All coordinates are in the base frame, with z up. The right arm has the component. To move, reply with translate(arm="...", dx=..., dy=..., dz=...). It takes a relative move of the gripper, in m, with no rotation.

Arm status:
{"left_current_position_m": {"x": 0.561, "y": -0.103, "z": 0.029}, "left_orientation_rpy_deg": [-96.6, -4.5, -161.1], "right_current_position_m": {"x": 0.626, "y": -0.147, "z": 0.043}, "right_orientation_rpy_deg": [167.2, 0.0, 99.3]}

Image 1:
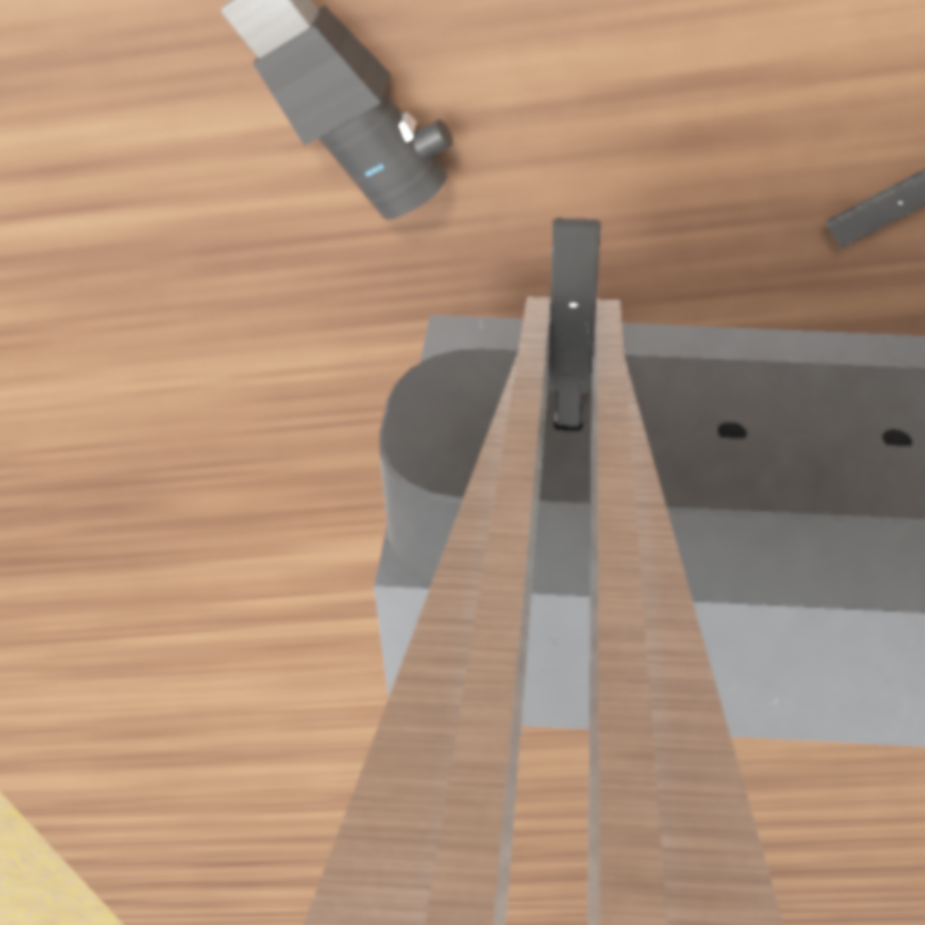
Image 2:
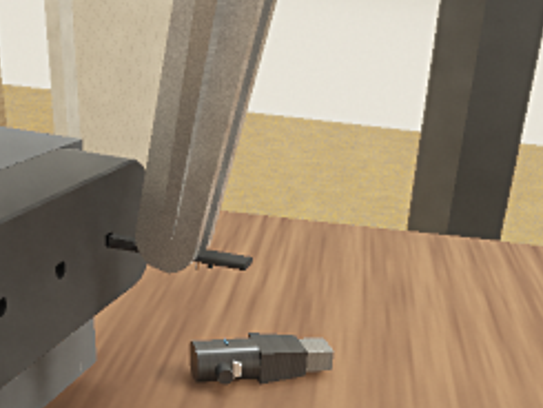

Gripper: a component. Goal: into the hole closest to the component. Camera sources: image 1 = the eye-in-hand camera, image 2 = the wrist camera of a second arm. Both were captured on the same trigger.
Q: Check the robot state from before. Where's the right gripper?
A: {"x": 0.626, "y": -0.147, "z": 0.043}

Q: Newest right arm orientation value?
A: [167.2, 0.0, 99.3]
